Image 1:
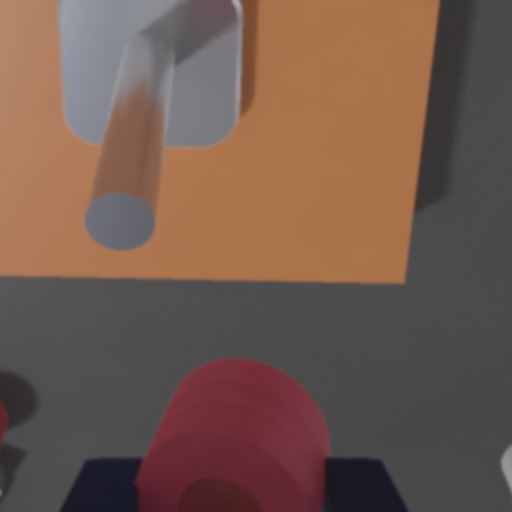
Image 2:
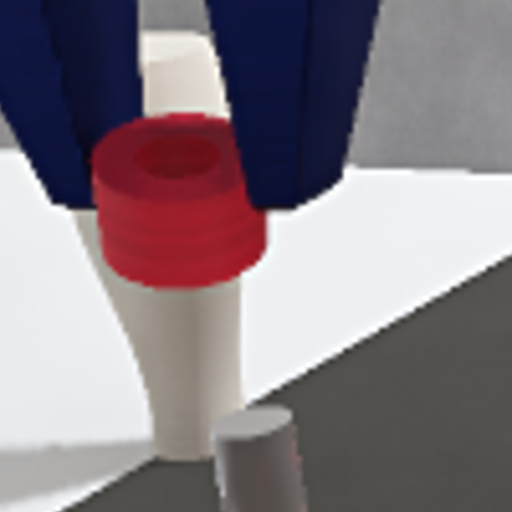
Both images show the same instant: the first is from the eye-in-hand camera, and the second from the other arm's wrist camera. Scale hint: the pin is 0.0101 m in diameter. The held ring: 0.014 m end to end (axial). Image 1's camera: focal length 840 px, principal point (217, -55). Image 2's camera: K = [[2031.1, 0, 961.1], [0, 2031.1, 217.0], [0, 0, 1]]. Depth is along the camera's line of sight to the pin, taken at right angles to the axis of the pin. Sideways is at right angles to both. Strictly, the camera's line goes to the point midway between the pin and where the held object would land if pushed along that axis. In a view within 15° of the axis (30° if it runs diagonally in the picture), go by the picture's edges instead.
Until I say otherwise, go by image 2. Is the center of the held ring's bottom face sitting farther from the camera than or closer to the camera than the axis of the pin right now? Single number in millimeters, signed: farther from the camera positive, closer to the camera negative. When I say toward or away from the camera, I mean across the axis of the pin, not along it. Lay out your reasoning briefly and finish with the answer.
Image 2: leading end at (186, 243), pin at (250, 421)
Image 1: leading end at (247, 434), pin at (119, 222)
Let g be the gap along the axis, d the offset away from image 2's camera, and s the offset to the right in image 2
s ≈ -4.0 mm
In image 2 it looks 25.5 mm out along the axis: 0.93 g + 0.37 d = 25.5
In image 1 it looks 21.2 mm across the axis (right is positive): 0.69 d - 0.72 s = 21.2
Solving: g = 16.9 mm, d = 26.6 mm
Answer: 26.6
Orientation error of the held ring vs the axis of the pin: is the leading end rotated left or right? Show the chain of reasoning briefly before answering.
Leading end at (186, 243)
10 mm back along its center line: (181, 183)
If it were straight, that would be at (174, 173)
The difference has a component of 5.3 px right
At about 7.94 px/mm, that's 5.3 / 7.94 = 0.7 mm
Its tail end leans asin(0.7 / 10) = 4° that way, so its leading end points left
Answer: Left
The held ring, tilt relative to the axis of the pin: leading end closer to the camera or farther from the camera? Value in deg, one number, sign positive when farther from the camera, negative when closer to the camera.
19
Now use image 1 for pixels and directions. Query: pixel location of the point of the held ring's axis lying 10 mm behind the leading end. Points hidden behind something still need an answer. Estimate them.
(230, 491)
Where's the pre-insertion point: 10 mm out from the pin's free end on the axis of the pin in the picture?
(110, 274)
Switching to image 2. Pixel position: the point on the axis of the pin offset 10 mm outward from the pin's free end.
(238, 349)
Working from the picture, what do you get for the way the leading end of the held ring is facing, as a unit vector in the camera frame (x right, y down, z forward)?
[-0.14, 0.82, 0.56]
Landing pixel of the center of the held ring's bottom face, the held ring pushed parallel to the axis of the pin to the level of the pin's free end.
(206, 358)
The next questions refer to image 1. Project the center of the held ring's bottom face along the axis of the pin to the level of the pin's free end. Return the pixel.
(244, 331)
